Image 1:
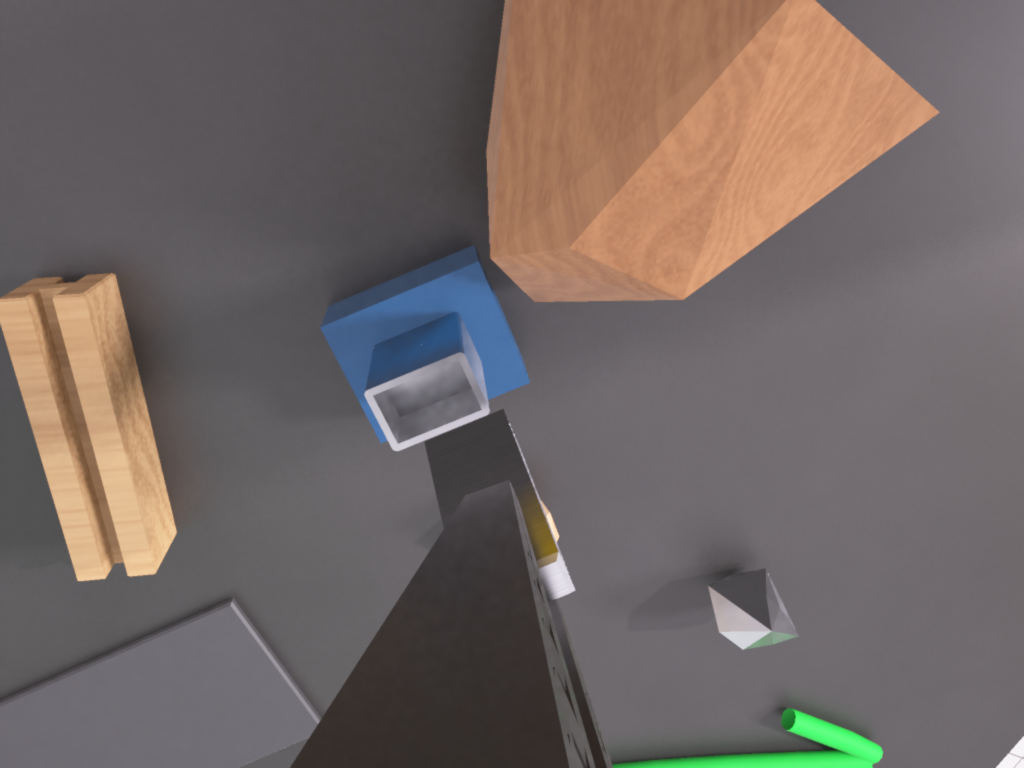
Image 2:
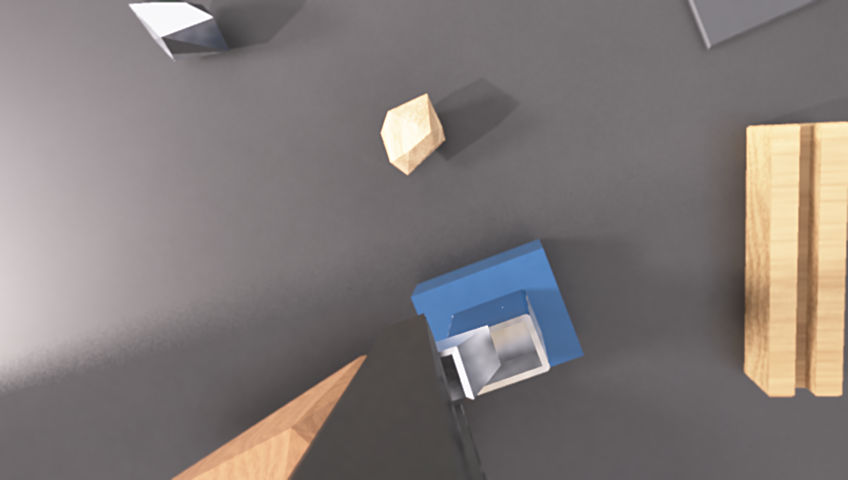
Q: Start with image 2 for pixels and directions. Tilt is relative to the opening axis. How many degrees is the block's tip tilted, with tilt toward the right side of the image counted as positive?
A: 8°

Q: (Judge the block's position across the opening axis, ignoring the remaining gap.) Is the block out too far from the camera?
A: No

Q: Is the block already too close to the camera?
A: Yes

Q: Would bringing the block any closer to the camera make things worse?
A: Yes

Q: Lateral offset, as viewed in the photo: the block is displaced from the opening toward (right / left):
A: Left

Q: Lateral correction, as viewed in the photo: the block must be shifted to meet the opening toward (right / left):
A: Right

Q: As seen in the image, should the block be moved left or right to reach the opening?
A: Right

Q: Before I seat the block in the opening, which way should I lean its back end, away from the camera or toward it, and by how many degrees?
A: Away from the camera, by 9 degrees.
